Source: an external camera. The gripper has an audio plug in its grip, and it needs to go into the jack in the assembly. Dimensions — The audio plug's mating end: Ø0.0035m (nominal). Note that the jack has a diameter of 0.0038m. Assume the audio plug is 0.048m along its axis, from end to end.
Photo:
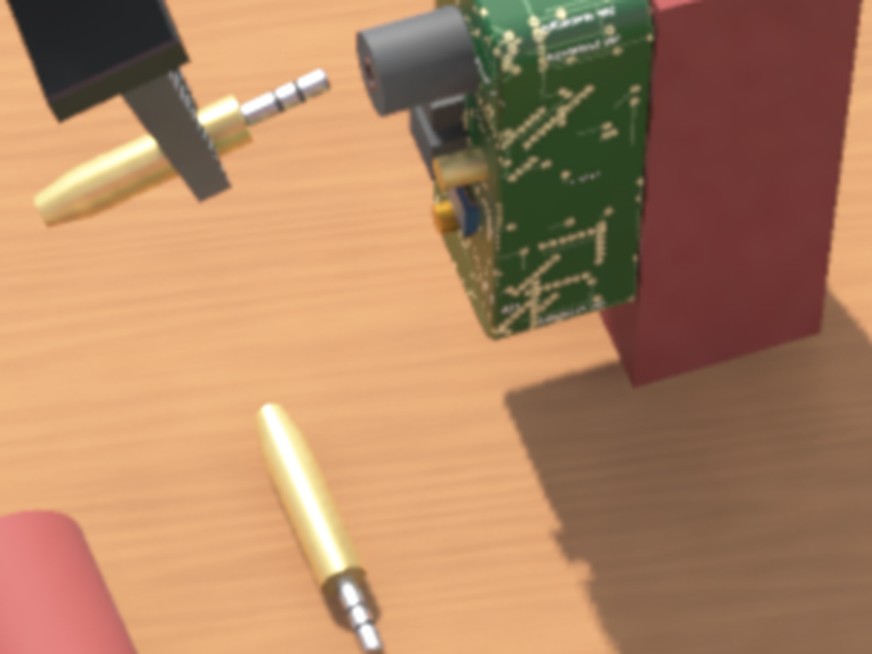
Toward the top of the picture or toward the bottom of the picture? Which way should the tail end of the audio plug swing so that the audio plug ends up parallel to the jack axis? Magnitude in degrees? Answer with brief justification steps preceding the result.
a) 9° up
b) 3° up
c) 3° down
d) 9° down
Tip at [327, 78]
30 mm back along its center line: [147, 163]
If it were straight, that would be at [137, 132]
The difference has a component of 32.8 px toward the bottom of the picture
At about 6.68 px/mm, that's 32.8 / 6.68 = 4.9 mm
Its tail end leans asin(4.9 / 30) = 9° that way, so its tip points toward the top of the picture
Final answer: a
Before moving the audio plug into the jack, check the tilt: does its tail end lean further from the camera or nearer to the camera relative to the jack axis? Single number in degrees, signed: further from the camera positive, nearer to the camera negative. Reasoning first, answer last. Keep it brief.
If it were straight, the audio plug would be seen about 79° from end-on
It's seen about 91° from end-on
Its tail end leans 91 - 79 = 12° further from the camera, so its tip points nearer to the camera
Final answer: 12
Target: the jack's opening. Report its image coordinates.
[369, 74]
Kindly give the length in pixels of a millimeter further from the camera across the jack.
1.3
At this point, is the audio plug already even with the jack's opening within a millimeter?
No
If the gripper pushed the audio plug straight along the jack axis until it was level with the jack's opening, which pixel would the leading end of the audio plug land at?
[370, 67]
